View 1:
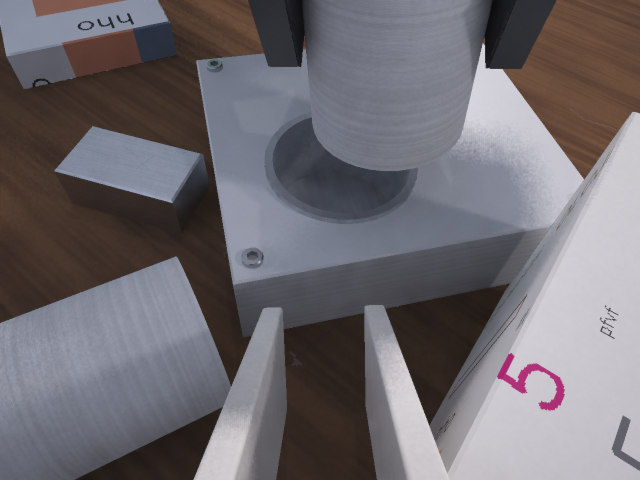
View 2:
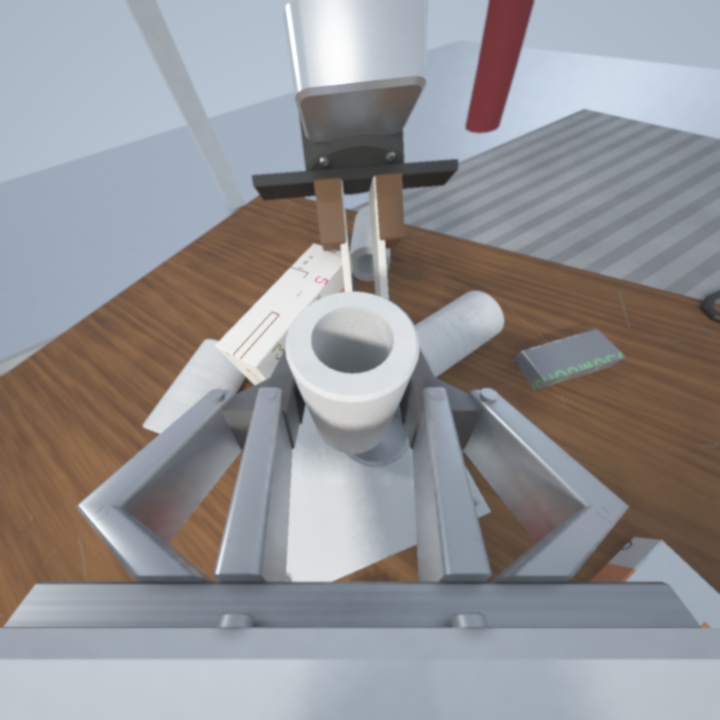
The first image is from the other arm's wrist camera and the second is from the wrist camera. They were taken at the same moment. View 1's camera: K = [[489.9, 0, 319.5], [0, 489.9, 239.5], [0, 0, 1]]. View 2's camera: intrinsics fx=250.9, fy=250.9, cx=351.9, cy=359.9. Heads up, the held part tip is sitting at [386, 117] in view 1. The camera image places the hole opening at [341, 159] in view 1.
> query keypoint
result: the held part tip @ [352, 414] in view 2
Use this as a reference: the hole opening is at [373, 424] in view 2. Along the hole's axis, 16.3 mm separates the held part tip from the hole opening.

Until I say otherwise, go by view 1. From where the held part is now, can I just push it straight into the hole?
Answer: Not yet. Swing the held part's top 6 degrees right, pivoting on its tip. Move the held part 10 mm left. Then push it straight in.
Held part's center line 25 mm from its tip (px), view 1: [393, 19]
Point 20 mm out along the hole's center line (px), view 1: [348, 99]
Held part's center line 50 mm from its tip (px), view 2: [352, 362]
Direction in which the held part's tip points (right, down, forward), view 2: [0.00, 0.52, 0.86]
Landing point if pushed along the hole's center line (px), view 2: [355, 424]
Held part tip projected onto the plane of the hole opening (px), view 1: [377, 164]
